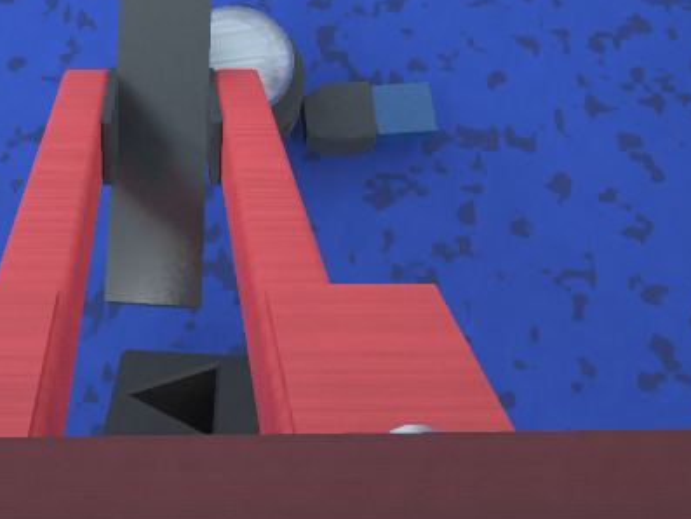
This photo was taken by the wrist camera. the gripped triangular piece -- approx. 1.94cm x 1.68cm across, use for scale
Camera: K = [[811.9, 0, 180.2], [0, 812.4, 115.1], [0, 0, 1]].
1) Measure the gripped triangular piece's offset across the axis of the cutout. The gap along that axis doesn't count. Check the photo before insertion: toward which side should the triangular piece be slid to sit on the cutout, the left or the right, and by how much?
The right, 5.2 mm
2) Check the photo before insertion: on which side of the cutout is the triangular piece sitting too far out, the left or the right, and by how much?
The left, 5.2 mm
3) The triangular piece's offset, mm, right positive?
-5.2 mm
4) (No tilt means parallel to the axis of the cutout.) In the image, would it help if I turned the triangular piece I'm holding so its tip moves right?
Yes
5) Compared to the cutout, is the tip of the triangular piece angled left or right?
Left.
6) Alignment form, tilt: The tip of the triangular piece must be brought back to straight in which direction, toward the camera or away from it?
The tip must be brought back 31° away from the camera.
